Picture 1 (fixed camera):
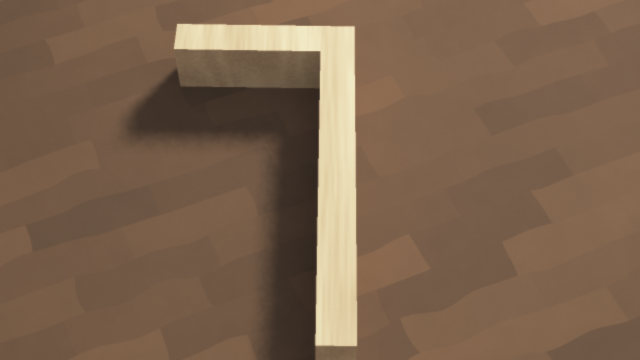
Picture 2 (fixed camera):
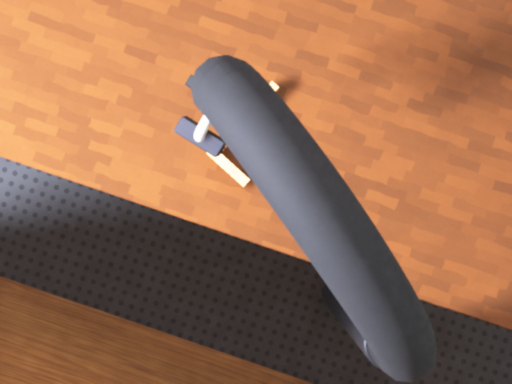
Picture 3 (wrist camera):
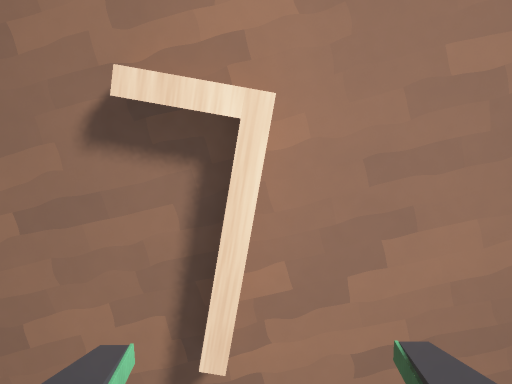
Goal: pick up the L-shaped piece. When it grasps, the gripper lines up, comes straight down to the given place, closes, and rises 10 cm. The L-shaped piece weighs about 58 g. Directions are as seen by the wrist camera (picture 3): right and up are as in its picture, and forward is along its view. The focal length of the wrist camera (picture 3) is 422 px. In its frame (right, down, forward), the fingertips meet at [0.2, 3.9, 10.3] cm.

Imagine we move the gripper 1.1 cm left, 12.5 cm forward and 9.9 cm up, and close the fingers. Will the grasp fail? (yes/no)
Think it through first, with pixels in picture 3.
Open fingertips: [180, 82] and [297, 80]
Their height above the table: 1.2 cm
Way in: a finger hits the L-shaped piece at [174, 75].
Answer: yes

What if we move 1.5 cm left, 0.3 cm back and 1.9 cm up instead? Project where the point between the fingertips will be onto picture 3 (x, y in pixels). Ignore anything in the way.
[201, 275]

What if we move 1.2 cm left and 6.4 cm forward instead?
[230, 290]
